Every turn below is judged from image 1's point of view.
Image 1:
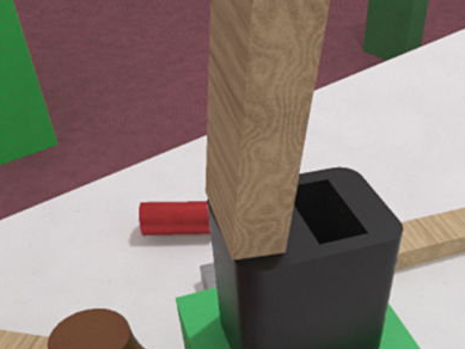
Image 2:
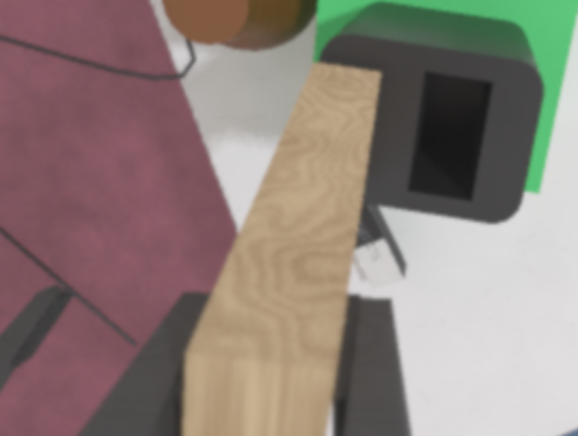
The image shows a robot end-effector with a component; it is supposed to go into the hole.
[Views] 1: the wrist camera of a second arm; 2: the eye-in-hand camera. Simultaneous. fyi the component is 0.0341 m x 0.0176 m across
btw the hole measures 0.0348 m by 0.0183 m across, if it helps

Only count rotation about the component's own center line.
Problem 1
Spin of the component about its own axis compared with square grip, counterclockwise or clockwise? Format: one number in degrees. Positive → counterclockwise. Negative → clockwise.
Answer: -7
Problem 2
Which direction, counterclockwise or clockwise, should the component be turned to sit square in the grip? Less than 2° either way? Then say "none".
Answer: Counterclockwise
